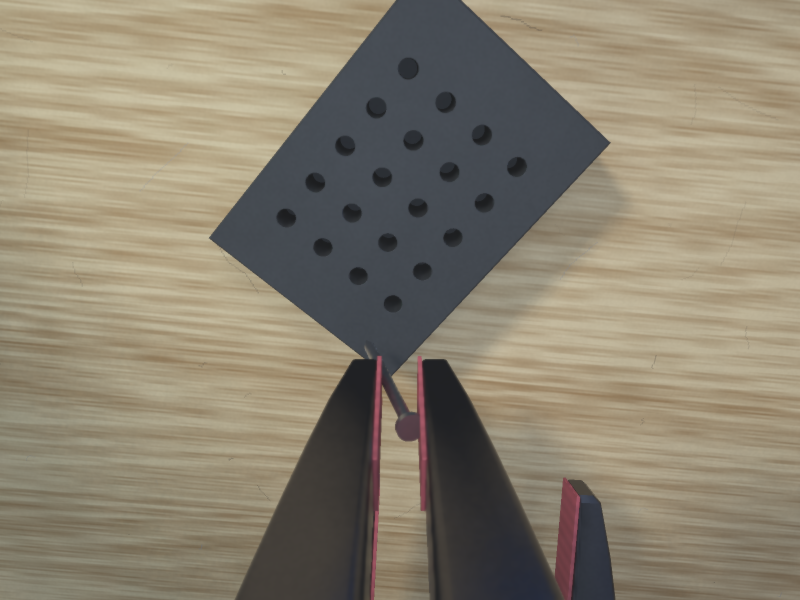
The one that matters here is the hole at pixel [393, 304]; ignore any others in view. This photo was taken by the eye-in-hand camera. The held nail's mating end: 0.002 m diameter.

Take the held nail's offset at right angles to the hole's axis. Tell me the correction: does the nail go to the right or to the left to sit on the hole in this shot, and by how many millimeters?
To the right, 5 millimeters
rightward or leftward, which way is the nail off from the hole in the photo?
leftward
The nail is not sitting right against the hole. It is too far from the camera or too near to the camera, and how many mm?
Too far from the camera, by 5 mm.
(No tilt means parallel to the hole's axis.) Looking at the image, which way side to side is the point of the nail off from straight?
Left
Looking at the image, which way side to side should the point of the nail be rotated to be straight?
Right
